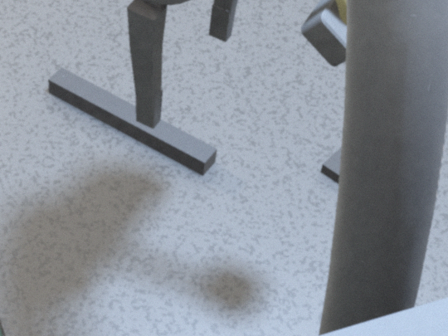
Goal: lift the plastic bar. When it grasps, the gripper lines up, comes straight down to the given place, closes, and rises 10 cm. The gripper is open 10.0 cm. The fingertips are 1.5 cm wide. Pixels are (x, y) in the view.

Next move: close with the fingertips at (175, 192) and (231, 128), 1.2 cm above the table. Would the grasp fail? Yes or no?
No
